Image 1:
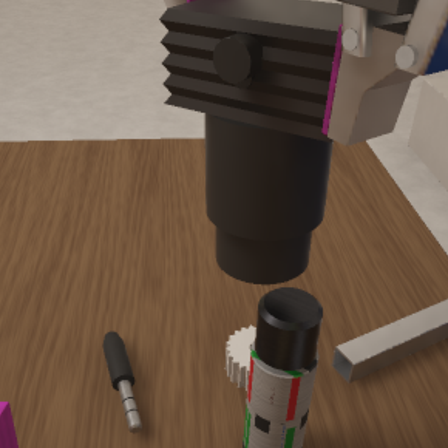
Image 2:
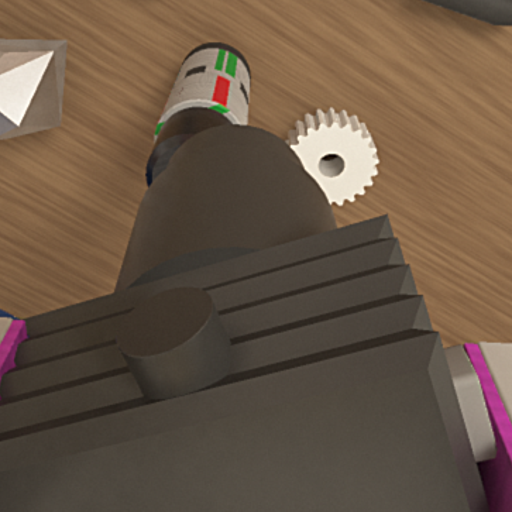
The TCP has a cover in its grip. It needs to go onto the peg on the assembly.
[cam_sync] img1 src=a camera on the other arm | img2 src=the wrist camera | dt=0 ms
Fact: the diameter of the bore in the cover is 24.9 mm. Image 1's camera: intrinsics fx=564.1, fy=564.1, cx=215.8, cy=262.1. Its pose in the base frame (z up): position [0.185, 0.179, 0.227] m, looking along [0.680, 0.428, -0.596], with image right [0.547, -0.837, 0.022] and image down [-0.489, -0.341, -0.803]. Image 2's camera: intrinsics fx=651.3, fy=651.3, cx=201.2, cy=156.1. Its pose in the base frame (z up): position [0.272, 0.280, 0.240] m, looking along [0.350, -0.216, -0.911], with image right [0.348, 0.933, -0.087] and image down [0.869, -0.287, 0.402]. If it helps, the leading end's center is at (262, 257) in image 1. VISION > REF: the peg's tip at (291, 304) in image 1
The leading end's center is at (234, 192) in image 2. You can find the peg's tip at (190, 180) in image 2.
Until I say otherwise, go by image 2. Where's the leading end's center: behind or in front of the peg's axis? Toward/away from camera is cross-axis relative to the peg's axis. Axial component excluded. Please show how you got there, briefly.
Image 2: leading end at (234, 192), peg at (190, 180)
Image 1: leading end at (262, 257), peg at (291, 304)
Let g be the gap along the axis, d the offset away from image 2's camera, and s the offset to the right in image 2
s ≈ 10.9 mm
In image 2 it looks 0.4 mm out along the axis: 0.45 g + 0.89 d - 0.07 s = 0.4
In image 1 it looks 15.3 mm out along the axis: 0.76 g + 0.41 d + 0.5 s = 15.3
Solving: g = 16.9 mm, d = -7.2 mm
Answer: in front
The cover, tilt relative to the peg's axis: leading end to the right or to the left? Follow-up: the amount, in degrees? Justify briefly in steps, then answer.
Leading end at (234, 192)
50 mm back along its center line: (233, 336)
If it were straight, that would be at (221, 336)
The difference has a component of 11.6 px to the right
At about 6.37 px/mm, that's 11.6 / 6.37 = 1.8 mm
Its tail end leans asin(1.8 / 50) = 2° that way, so its leading end points to the left
Answer: 2 deg left
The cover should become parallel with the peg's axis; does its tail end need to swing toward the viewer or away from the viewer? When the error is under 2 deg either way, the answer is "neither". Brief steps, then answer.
Leading end at (234, 192)
50 mm back along its center line: (233, 336)
If it were straight, that would be at (221, 336)
The difference has a component of 1.8 px toward the viewer
At about 5.11 px/mm, that's 1.8 / 5.11 = 0.4 mm
Its tail end leans asin(0.4 / 50) = 0° that way
Answer: neither
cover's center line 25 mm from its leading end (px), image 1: (265, 195)
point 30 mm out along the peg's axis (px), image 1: (300, 236)
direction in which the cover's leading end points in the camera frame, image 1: [0.00, 0.82, 0.57]
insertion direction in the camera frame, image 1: [-0.02, 0.80, 0.60]
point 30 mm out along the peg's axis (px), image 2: (176, 241)
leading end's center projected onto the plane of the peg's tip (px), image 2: (237, 162)
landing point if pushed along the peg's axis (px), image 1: (258, 292)
